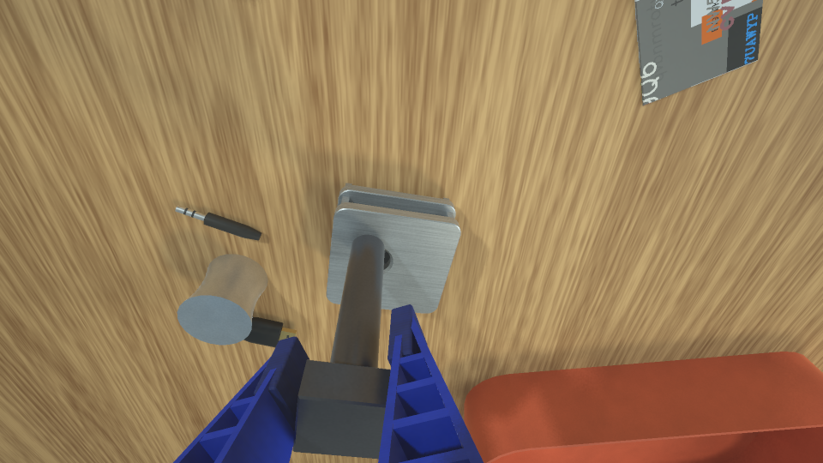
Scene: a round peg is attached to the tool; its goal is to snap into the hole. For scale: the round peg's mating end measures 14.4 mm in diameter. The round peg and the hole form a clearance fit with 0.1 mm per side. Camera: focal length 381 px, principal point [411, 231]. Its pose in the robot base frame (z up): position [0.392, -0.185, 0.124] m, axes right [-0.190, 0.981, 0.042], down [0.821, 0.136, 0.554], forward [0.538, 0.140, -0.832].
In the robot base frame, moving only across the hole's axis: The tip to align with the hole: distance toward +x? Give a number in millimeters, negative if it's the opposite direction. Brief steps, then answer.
Move to the right ≈ 3.2 mm, along [-0.07, 1.00, 0.00]
Move away from the viewer ≈ 9.8 mm, along [1.00, 0.07, 0.00]
x: 3.2 × -0.07 + 9.8 × 1.0 = 9.6 mm
=> +9.6
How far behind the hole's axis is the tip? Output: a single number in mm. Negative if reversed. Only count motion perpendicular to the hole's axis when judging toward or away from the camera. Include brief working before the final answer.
Tip at [368, 246], hole at [374, 261]
Gap along the axis ≈ 2.0 mm
Pushed straight in, it lands at [368, 243]
Its miss has a component of 17.6 px toward the viewer
Scale that way ≈ 1.8 px/mm
Offset = 17.6 / 1.8 = 9.8 mm
=> -9.8
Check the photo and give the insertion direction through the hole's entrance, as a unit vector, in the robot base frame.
[0.00, 0.00, -1.00]
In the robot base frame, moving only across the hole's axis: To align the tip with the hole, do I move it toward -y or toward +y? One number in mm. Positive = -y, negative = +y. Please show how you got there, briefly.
Move to the right ≈ 3.2 mm, along [-0.07, 1.00, 0.00]
Move away from the viewer ≈ 9.8 mm, along [1.00, 0.07, 0.00]
y: 3.2 × 1.0 + 9.8 × 0.07 = 3.9 mm
=> -3.9
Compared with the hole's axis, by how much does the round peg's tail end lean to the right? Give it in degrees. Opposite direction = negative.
-1
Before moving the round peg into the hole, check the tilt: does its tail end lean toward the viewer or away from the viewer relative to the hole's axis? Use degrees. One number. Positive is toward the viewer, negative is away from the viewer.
0
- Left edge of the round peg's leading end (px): [355, 244]
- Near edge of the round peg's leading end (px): [369, 235]
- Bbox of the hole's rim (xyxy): [358, 248, 390, 273]
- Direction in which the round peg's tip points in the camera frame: [-0.02, -0.56, 0.83]
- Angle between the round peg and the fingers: 11 degrees
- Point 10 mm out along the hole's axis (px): [373, 275]
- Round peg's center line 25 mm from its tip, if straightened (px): [364, 284]
